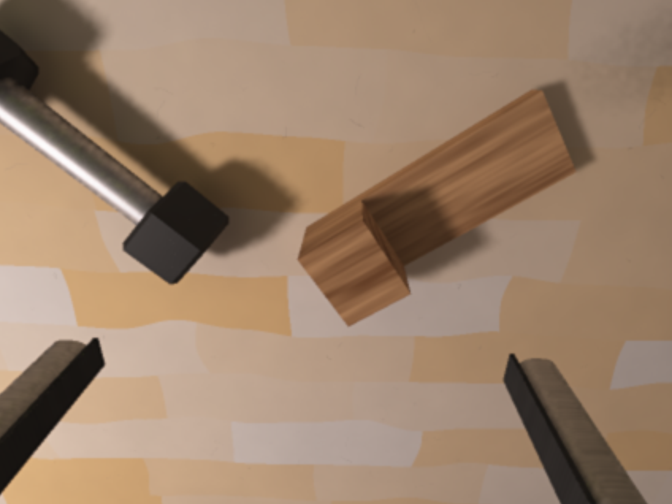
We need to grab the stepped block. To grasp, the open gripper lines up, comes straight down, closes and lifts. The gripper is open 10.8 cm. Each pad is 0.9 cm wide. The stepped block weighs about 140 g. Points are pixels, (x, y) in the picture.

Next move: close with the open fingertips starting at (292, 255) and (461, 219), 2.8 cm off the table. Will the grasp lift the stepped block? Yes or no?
Yes
